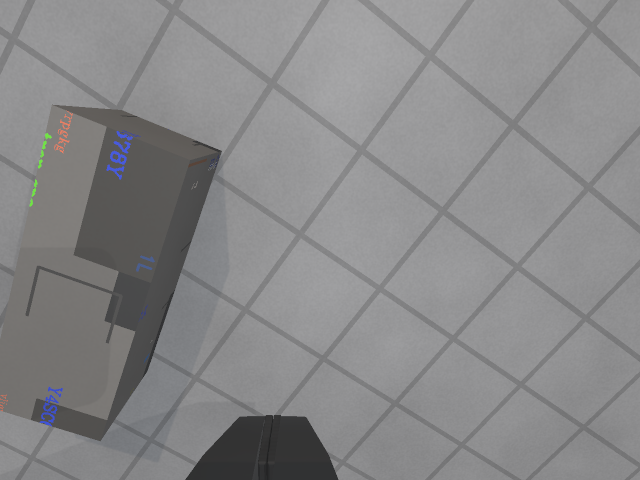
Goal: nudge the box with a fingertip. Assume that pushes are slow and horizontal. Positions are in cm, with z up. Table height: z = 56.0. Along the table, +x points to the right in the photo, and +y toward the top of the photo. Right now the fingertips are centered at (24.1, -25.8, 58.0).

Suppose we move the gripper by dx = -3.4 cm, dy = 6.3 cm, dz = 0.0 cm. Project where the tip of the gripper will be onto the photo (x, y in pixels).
(117, 199)

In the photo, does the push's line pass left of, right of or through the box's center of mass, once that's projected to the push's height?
Right of it

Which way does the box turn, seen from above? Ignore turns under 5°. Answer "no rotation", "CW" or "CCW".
CCW

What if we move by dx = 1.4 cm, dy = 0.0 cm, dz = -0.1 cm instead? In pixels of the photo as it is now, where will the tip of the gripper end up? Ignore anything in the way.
(326, 421)

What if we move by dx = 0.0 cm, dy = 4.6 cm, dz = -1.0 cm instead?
(271, 254)
